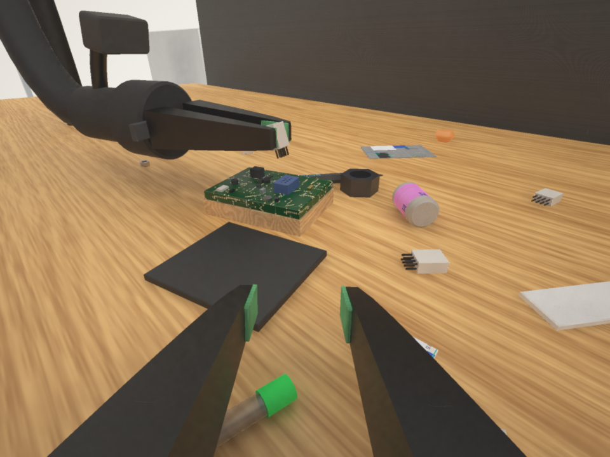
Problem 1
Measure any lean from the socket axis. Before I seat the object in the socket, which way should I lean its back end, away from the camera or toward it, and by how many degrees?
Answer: Toward the camera, by 13 degrees.
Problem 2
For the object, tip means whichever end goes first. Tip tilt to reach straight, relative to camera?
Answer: 13° away from the camera.
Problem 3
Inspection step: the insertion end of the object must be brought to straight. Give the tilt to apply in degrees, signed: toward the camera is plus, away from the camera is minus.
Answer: -13°
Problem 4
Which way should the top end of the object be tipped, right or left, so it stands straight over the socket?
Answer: It should be tipped right.
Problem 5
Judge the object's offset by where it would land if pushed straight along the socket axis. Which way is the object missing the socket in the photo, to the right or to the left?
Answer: It's missing it to the left.
